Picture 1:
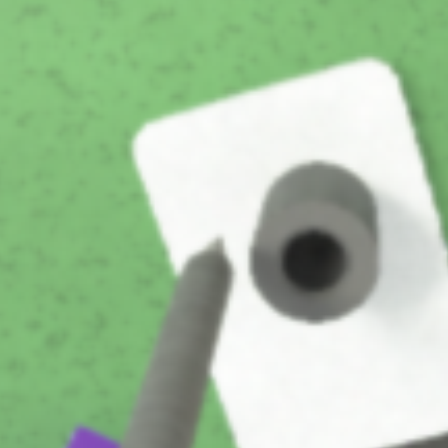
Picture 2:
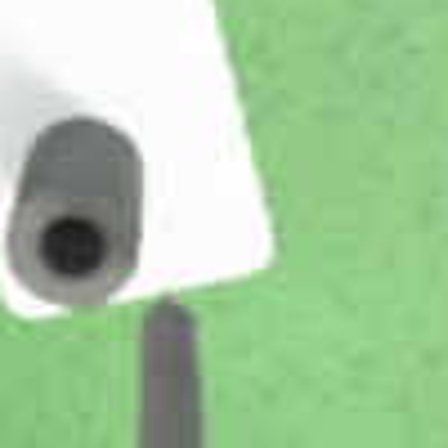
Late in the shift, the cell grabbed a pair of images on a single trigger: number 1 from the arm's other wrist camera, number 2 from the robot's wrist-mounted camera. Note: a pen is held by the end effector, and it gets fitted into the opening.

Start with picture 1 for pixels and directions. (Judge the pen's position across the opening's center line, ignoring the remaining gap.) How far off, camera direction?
1 mm too close to the camera.
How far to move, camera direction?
1 mm away from the camera.
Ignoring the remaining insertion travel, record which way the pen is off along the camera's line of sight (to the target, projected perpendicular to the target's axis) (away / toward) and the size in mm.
Toward, 1 mm
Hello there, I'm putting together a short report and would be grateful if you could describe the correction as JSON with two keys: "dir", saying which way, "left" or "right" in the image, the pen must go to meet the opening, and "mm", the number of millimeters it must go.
{"dir": "right", "mm": 17}
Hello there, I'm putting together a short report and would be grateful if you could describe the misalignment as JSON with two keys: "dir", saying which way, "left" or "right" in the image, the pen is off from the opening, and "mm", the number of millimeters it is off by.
{"dir": "left", "mm": 17}
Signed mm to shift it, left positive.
-17 mm
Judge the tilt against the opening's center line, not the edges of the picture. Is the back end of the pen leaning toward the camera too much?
No
